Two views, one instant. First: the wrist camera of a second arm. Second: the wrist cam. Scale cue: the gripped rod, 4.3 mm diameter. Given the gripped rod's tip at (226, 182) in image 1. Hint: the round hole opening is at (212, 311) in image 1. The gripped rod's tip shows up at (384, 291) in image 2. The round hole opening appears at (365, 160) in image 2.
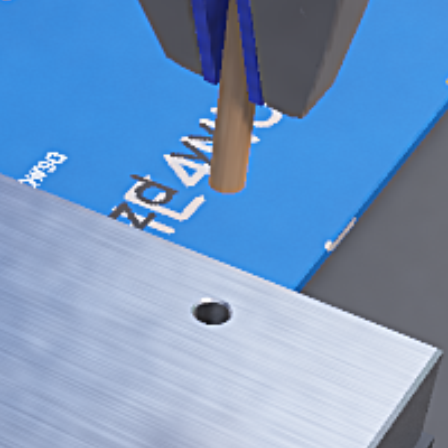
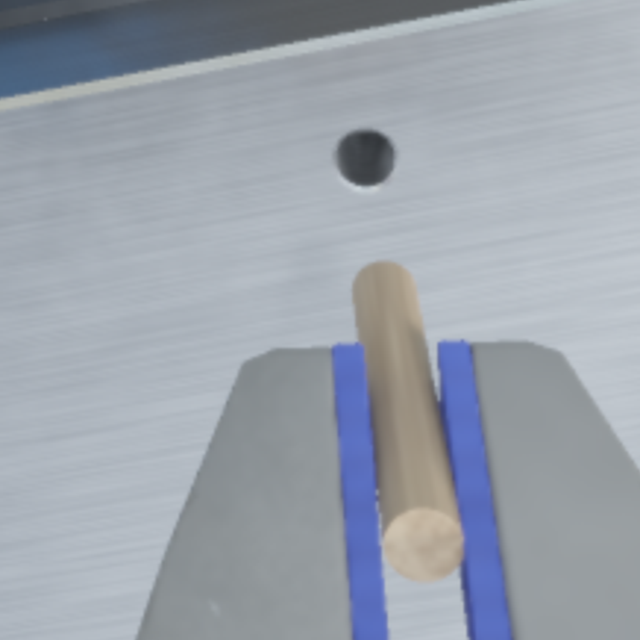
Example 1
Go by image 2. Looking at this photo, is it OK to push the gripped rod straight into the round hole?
Yes. It's lined up and straight, so push it straight in.
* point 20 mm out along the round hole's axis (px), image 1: (227, 179)
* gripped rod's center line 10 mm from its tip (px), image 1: (236, 109)
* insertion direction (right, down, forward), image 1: [0.00, 0.68, 0.73]
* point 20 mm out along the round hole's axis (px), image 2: (384, 292)
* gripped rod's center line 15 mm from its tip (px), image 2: (403, 416)
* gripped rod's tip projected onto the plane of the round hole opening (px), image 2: (365, 161)
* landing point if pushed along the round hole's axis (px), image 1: (211, 311)
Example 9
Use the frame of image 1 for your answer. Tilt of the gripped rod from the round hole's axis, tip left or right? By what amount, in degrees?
0°
